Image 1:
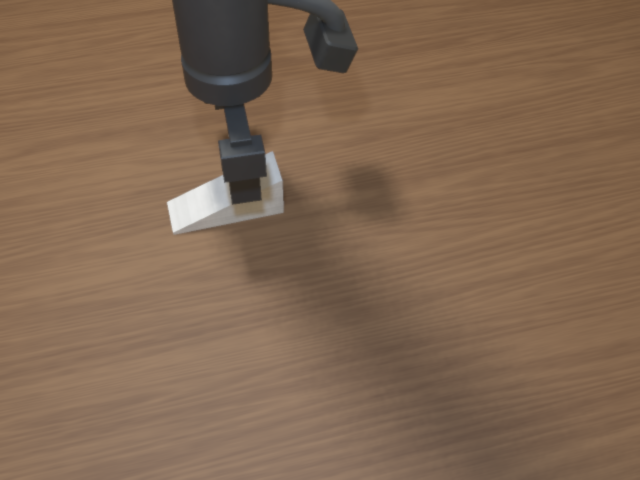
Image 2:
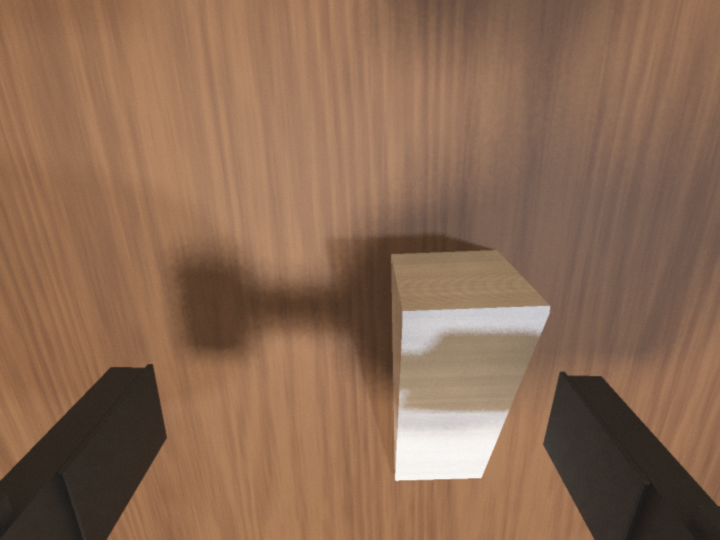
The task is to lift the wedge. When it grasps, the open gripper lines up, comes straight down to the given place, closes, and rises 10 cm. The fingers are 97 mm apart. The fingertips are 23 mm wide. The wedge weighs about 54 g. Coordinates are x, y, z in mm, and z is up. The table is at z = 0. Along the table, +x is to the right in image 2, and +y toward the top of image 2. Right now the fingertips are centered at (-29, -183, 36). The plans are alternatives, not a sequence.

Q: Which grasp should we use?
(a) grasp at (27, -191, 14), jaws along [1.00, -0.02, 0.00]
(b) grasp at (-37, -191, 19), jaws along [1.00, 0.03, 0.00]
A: (a)

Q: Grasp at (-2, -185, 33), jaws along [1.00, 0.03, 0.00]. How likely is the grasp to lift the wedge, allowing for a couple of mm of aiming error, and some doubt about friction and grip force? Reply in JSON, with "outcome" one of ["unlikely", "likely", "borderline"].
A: {"outcome": "borderline"}

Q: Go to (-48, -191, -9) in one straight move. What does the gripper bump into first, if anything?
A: The wedge

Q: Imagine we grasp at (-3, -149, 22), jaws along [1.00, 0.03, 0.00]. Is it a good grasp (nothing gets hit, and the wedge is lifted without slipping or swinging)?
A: Yes.

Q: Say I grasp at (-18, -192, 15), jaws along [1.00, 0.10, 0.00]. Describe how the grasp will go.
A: It's held firmly, and lifts cleanly.

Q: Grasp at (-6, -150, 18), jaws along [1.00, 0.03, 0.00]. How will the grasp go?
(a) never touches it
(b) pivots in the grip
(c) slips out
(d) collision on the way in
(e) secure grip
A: e
